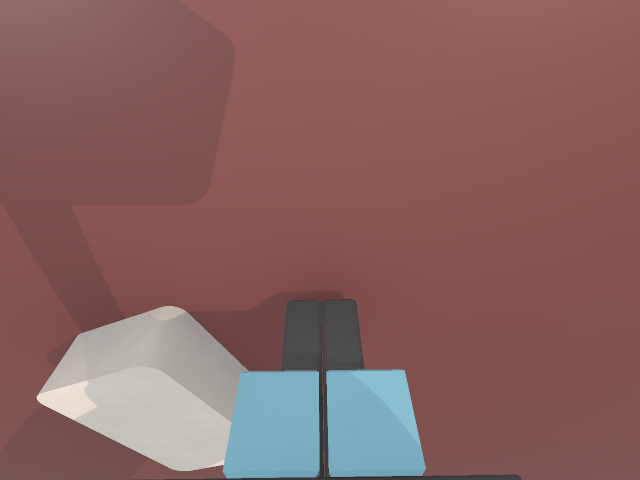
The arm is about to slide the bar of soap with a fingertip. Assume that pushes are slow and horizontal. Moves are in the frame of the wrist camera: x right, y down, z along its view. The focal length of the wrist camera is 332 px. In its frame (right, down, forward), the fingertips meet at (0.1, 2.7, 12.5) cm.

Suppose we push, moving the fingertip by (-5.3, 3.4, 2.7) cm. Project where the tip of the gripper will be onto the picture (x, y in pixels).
(205, 373)

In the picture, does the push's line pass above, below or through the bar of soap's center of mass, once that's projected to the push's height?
Through it

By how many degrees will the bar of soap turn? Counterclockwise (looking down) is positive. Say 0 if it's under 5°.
0
